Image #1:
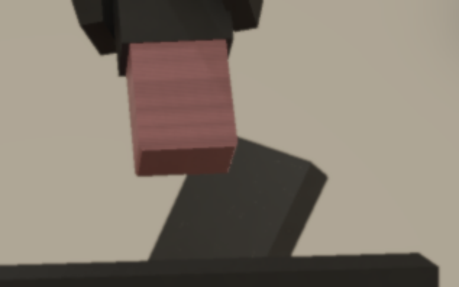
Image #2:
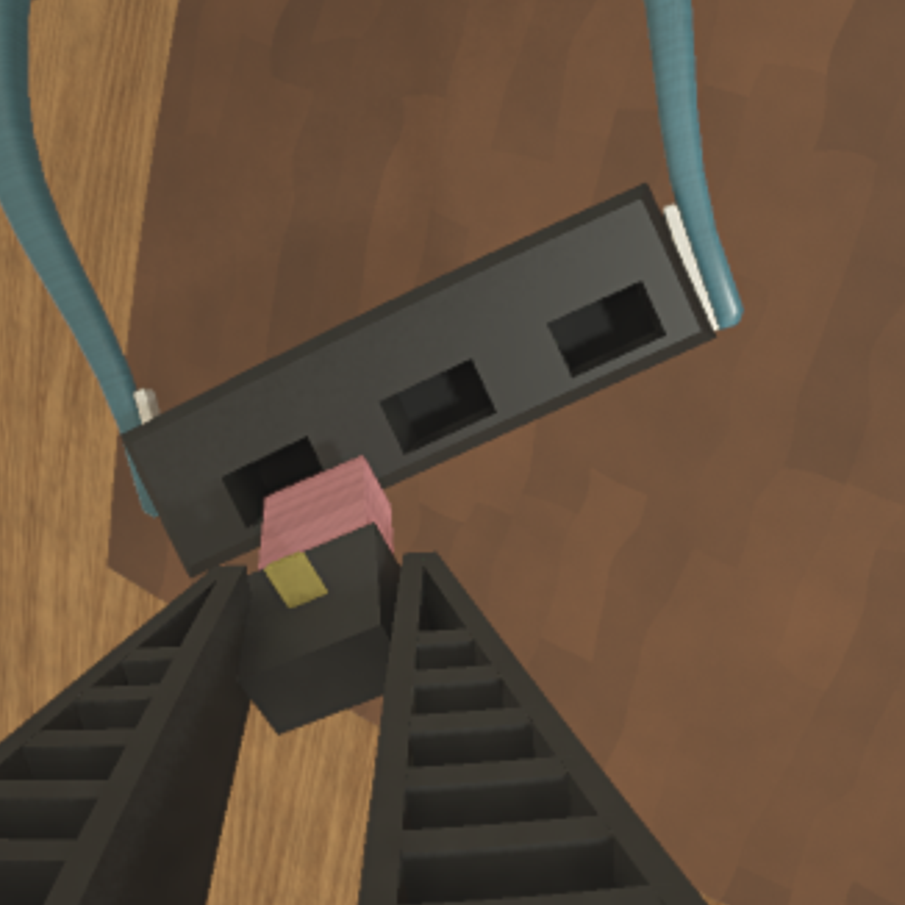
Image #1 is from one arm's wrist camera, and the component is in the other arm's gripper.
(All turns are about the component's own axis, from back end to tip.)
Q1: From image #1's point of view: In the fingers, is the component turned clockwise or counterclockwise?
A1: clockwise
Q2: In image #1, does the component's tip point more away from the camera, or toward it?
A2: toward
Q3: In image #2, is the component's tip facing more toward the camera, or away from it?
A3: away
